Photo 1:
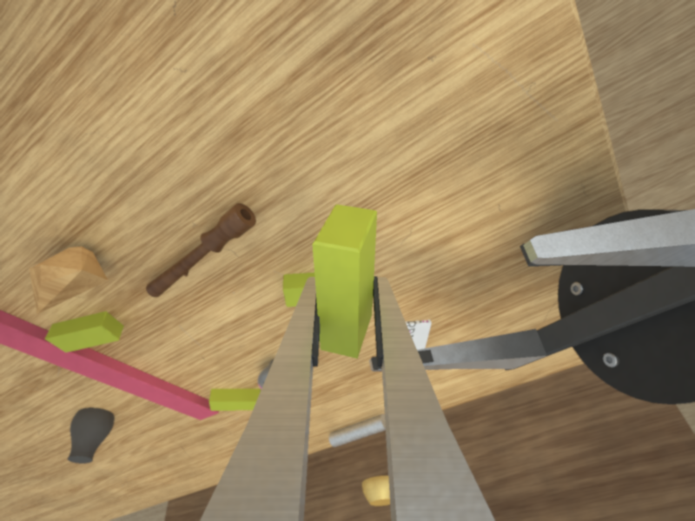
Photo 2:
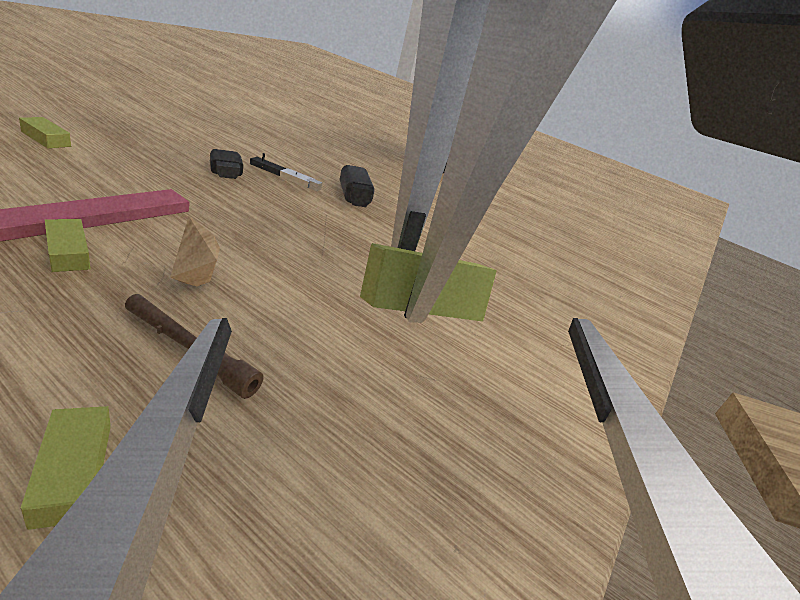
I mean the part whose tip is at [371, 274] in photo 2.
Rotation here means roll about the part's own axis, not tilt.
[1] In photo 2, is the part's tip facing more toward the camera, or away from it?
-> Toward
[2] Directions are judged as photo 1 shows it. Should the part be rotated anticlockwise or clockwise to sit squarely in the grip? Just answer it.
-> Anticlockwise
